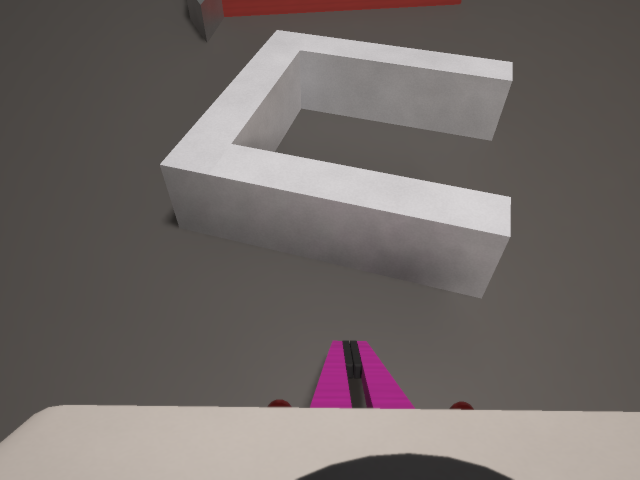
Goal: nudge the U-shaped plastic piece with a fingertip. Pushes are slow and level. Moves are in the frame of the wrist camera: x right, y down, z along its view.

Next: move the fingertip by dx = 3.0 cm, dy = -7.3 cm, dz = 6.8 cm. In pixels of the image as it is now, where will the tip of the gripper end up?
[403, 156]

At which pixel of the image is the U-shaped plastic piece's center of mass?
[331, 133]

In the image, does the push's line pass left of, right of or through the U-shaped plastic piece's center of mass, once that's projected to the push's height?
Right of it

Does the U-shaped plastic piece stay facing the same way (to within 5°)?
No
